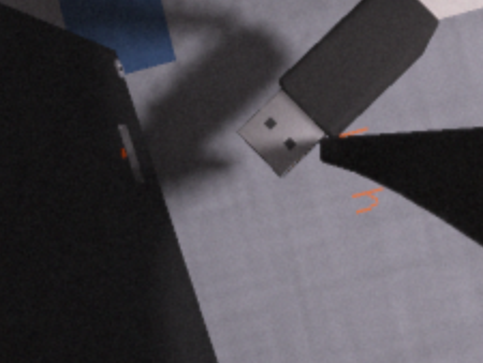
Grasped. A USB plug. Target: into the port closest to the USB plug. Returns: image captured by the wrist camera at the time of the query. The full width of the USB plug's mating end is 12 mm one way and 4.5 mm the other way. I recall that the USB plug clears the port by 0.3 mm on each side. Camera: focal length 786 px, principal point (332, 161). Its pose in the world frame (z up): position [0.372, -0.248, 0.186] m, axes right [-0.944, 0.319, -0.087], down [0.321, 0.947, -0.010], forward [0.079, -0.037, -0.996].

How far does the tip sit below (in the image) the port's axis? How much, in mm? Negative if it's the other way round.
8.7
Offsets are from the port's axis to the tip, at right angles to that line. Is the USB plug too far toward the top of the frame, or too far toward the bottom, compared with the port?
Too far toward the bottom
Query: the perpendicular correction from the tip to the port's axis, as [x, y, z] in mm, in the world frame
[0.0, -10.1, -13.7]
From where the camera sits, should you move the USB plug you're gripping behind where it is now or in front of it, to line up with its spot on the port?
Behind
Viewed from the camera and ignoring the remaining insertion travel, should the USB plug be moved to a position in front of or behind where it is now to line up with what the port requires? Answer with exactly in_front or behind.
behind
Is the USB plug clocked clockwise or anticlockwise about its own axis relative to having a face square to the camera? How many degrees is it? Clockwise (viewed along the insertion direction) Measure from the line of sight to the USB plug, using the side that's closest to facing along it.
Clockwise, 7°
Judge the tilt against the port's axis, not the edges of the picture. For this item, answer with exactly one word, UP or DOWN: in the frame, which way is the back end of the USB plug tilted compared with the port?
UP
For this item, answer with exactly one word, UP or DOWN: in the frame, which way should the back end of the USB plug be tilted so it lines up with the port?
DOWN
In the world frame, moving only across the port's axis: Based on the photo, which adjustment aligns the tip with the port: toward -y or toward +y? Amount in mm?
-y, 10.1 mm
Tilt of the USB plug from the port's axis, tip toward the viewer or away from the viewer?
Toward
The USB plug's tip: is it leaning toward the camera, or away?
toward
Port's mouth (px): (131, 153)
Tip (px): (259, 155)
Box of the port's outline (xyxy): [117, 124, 144, 182]
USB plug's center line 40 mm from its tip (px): (410, 10)
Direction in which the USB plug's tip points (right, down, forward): [-0.72, 0.69, -0.03]
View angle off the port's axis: 72°
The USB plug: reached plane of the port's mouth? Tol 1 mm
No
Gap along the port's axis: 28.0 mm
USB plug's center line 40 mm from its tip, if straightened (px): (461, 86)
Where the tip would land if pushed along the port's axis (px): (123, 202)
